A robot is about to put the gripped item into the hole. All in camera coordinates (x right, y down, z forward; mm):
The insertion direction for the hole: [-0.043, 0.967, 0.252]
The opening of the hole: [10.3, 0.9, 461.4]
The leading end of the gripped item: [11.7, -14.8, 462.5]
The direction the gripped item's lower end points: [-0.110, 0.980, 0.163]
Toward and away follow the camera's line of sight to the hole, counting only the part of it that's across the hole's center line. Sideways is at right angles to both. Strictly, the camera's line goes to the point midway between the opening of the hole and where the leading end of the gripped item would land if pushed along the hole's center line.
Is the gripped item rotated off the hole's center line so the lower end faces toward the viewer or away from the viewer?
Toward

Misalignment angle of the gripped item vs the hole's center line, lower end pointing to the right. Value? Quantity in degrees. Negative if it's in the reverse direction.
-4

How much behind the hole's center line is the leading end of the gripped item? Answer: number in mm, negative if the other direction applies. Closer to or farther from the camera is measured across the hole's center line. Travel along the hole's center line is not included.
5.0

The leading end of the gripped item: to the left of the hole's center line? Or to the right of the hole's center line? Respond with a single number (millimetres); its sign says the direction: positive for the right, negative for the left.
0.6
